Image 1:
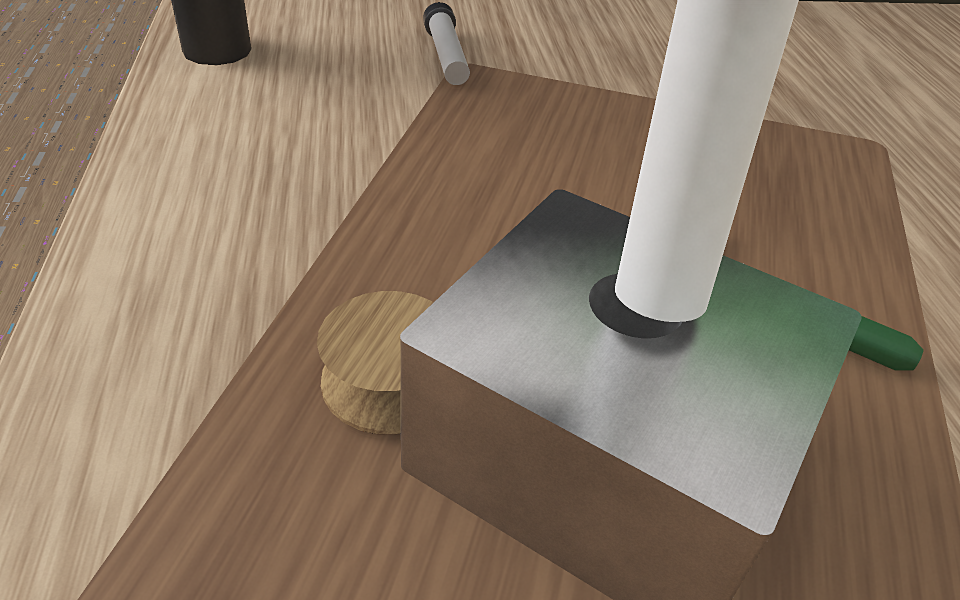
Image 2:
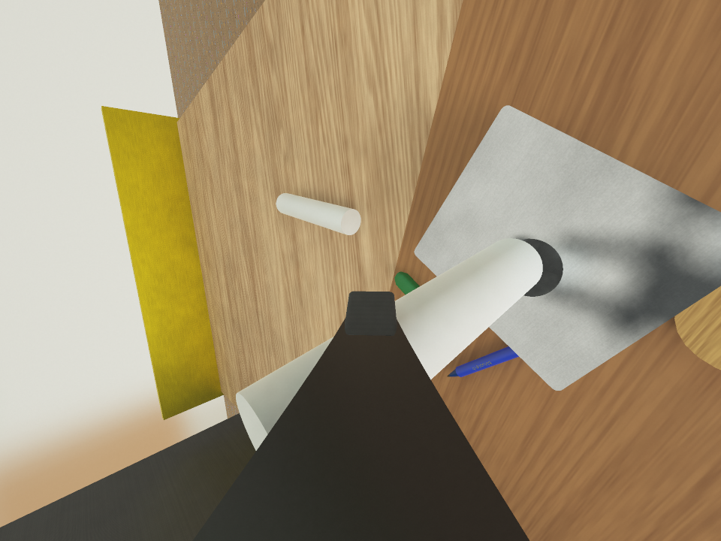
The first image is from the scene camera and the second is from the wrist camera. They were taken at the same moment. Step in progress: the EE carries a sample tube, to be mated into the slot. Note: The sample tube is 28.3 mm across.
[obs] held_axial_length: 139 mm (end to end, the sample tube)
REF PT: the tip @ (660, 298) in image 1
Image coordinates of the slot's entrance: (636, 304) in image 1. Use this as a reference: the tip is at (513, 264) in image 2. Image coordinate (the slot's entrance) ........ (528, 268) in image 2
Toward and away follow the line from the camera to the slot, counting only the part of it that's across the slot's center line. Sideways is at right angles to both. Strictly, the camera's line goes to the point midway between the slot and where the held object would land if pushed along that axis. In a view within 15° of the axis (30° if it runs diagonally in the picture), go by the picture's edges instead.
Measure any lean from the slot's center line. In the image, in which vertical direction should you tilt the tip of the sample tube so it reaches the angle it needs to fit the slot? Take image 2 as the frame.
Down
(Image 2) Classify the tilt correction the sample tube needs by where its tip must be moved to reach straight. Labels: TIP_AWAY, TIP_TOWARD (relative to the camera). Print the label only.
TIP_AWAY
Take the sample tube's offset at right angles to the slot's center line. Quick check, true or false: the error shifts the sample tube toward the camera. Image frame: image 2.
False
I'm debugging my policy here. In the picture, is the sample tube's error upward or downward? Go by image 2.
Upward
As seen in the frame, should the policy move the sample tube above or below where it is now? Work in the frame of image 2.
Below
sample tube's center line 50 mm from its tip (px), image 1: (699, 145)
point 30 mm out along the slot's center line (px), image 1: (657, 228)
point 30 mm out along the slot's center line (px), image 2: (504, 278)
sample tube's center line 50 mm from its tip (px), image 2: (461, 302)
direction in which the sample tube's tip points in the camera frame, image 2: [0.74, -0.33, 0.59]
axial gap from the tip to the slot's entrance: 4.3 mm
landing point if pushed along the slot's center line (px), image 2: (516, 263)
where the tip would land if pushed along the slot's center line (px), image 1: (656, 308)
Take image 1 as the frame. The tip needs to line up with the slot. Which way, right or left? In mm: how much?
left, 6.4 mm
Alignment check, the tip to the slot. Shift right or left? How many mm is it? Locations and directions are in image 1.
left, 6.4 mm
